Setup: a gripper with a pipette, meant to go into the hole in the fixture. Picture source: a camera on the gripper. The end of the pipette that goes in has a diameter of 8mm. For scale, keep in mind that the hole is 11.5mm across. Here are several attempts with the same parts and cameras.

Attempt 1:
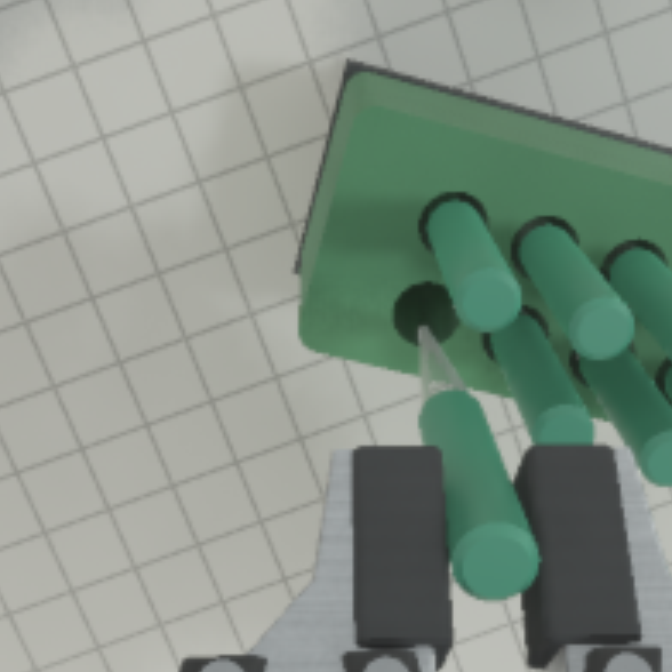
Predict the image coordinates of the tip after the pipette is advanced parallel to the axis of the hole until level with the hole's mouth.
[422, 325]
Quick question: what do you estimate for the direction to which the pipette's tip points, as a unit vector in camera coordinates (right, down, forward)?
[-0.05, -0.30, 0.95]

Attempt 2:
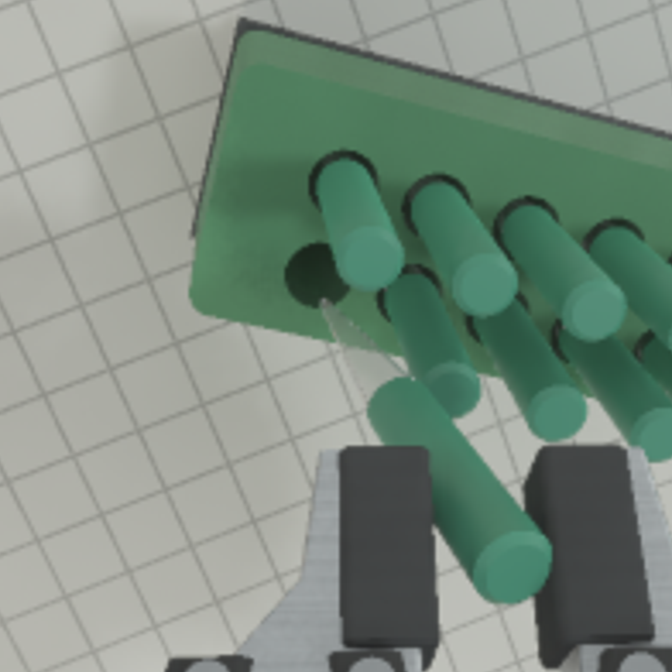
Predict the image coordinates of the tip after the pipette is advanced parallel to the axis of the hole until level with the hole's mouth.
[321, 291]
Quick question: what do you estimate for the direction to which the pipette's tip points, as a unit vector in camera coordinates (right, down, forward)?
[-0.29, -0.37, 0.88]

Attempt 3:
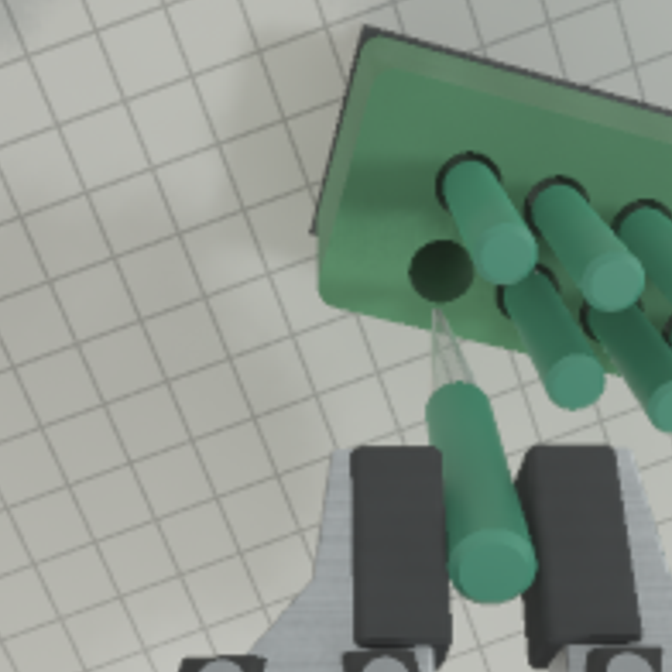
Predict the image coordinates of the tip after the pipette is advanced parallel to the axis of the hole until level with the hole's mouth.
[430, 290]
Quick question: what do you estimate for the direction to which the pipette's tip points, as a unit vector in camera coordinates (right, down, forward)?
[-0.02, -0.35, 0.94]

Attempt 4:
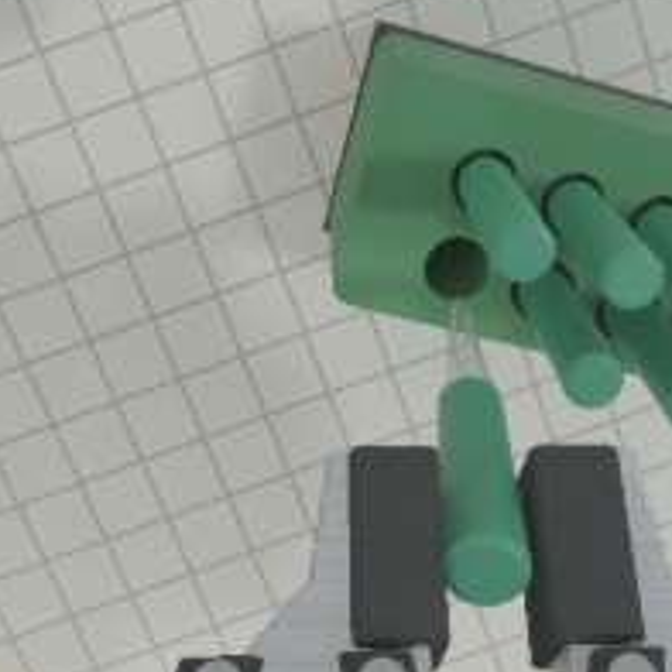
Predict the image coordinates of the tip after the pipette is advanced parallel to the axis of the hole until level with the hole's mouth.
[452, 282]
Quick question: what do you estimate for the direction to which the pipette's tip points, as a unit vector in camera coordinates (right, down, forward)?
[0.04, -0.37, 0.93]
